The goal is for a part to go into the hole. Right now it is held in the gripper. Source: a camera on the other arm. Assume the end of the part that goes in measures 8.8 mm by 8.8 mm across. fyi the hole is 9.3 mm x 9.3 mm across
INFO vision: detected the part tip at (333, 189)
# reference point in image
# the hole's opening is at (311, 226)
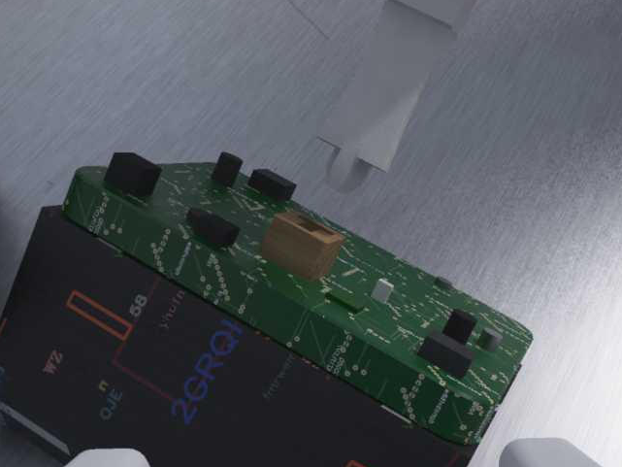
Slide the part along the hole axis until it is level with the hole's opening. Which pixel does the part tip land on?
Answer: (314, 230)
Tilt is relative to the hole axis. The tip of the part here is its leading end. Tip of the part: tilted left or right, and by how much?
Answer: Left by 3°
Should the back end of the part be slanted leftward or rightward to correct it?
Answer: It should be slanted leftward.
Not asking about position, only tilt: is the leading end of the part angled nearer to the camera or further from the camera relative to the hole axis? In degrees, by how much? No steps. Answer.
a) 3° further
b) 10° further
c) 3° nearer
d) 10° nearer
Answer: d
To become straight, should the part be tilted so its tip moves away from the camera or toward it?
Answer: It should be tilted so its tip moves away from the camera.
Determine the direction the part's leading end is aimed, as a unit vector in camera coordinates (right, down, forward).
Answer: [-0.46, 0.89, 0.07]
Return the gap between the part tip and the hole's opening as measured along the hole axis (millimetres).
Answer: 10.1
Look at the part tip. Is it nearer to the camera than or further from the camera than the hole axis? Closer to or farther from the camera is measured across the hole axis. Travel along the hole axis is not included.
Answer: nearer
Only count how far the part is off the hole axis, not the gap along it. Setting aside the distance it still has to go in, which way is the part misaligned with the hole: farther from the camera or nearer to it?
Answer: Nearer
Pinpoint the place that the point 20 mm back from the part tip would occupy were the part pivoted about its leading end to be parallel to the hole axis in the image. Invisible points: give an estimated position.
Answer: (373, 104)
